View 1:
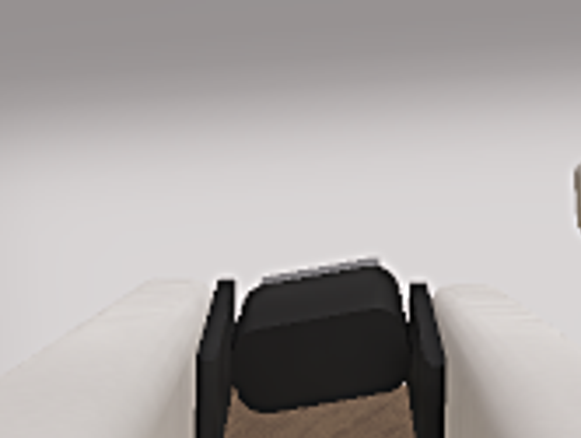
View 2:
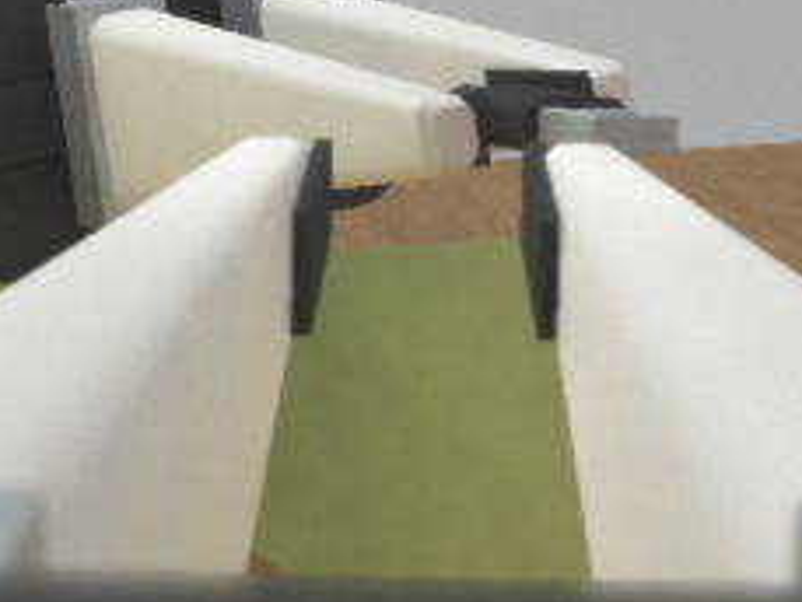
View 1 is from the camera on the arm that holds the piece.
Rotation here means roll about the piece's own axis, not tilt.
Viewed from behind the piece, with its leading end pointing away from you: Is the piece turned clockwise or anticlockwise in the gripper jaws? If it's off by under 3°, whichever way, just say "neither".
Anticlockwise
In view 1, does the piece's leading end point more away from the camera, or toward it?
Away
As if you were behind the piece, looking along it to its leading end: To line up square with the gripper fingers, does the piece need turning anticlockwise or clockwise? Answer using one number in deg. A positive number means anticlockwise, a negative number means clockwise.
-11
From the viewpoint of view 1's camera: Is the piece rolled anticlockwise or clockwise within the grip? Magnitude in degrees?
Anticlockwise, 11°
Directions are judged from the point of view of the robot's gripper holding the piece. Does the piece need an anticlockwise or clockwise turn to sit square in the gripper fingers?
Clockwise
